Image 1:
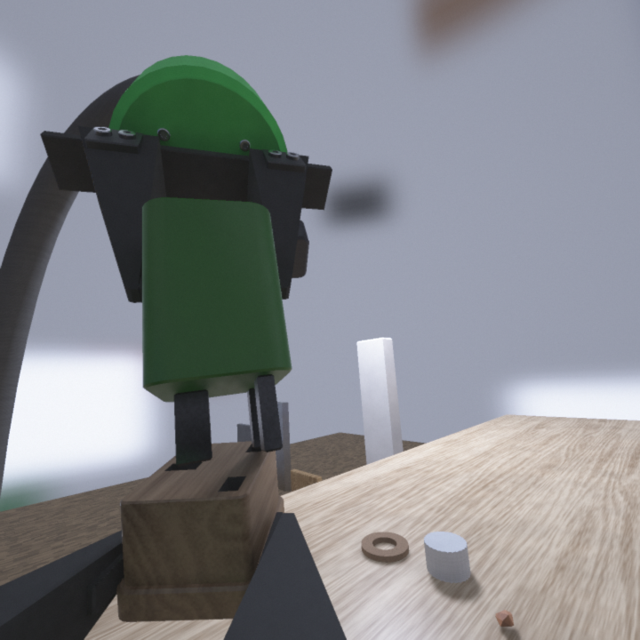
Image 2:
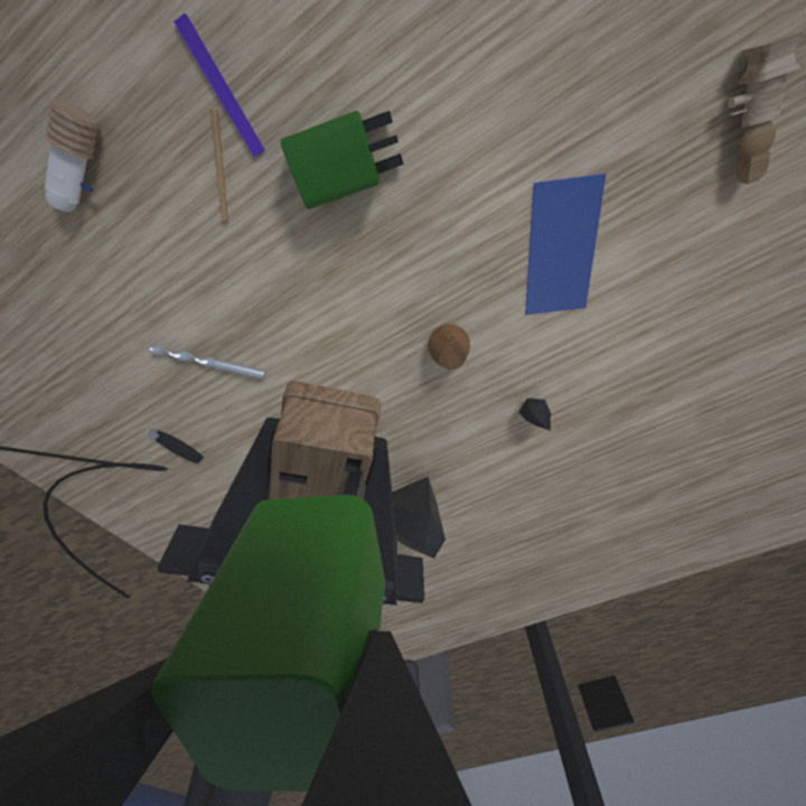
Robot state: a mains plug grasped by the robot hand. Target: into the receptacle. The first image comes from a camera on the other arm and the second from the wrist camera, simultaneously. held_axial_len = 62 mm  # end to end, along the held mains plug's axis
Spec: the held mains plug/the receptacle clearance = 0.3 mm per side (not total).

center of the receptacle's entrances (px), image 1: (211, 465)
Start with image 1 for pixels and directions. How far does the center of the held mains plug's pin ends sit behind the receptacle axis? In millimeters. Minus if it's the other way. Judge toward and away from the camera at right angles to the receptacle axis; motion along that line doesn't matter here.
-8
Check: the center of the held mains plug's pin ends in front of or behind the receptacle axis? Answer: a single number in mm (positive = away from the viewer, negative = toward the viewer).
-8
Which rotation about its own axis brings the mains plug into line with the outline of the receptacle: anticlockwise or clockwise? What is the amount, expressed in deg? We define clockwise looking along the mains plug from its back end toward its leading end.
clockwise, 21.6°
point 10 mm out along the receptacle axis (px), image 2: (311, 509)
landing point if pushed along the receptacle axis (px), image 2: (336, 496)
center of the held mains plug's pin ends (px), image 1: (227, 456)
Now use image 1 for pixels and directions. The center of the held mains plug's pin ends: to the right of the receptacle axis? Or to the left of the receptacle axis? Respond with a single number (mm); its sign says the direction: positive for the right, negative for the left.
4
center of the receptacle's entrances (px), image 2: (317, 482)
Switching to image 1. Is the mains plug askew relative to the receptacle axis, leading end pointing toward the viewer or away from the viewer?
toward
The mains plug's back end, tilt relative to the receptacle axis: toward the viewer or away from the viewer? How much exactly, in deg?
away, 16.8°
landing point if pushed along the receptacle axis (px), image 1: (228, 474)
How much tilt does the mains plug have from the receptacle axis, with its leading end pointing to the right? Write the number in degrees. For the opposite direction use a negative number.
0.2
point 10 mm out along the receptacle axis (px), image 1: (208, 427)
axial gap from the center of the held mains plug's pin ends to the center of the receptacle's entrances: 4 mm
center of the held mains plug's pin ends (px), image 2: (334, 508)
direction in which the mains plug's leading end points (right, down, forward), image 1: [0.17, 0.94, -0.29]
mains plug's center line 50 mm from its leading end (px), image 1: (213, 275)
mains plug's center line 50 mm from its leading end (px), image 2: (284, 670)
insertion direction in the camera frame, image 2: [0.01, -0.67, 0.74]
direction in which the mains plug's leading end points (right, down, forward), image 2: [0.05, -0.43, 0.90]
